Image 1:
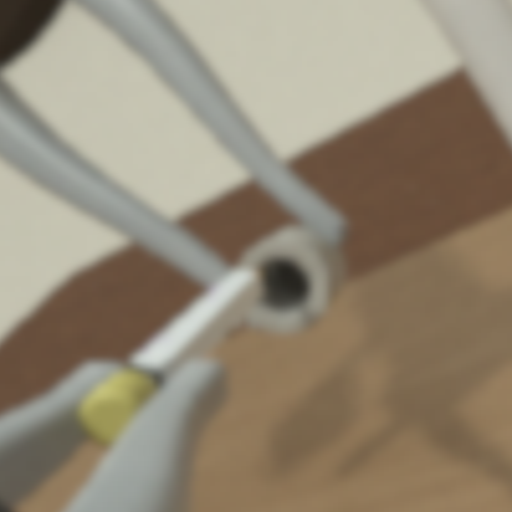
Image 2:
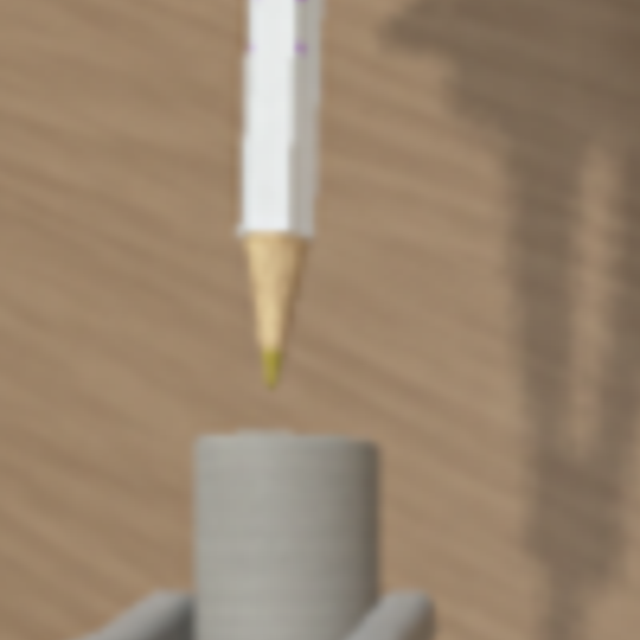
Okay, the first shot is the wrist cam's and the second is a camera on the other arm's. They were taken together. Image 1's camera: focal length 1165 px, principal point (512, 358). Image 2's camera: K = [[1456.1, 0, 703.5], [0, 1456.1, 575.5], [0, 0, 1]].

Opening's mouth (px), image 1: (282, 287)
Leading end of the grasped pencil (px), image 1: (259, 273)
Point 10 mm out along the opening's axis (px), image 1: (274, 294)
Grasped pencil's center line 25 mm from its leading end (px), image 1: (235, 297)
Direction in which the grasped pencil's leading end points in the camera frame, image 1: [-0.03, -0.25, 0.97]
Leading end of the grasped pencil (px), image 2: (271, 388)
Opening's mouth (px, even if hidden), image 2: (289, 440)
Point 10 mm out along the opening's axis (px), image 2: (289, 353)
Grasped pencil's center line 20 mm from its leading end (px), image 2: (278, 208)
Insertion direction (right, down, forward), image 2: [0.00, 1.00, 0.01]
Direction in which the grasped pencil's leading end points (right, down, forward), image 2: [-0.03, 1.00, -0.02]
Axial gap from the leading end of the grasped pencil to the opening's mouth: 5.3 mm
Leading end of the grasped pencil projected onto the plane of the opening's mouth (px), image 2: (271, 436)
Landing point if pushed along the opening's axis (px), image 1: (264, 270)
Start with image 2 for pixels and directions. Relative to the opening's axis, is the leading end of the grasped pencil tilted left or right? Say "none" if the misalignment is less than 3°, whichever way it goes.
none
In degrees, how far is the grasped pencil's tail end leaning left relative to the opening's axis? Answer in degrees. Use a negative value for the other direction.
-2
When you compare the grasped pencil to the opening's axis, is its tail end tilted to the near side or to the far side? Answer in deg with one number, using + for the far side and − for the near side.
+1
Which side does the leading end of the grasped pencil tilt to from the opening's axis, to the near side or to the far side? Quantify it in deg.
1° to the near side
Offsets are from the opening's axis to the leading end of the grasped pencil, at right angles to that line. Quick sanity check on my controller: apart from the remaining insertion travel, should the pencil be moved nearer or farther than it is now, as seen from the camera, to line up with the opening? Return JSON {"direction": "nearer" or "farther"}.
{"direction": "farther"}
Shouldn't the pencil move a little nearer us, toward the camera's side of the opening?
No
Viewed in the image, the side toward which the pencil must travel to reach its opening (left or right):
Right
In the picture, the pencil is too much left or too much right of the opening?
Too much left
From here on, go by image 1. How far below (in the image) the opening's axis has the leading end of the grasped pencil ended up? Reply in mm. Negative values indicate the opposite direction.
-3.7
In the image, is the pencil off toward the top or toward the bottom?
Top
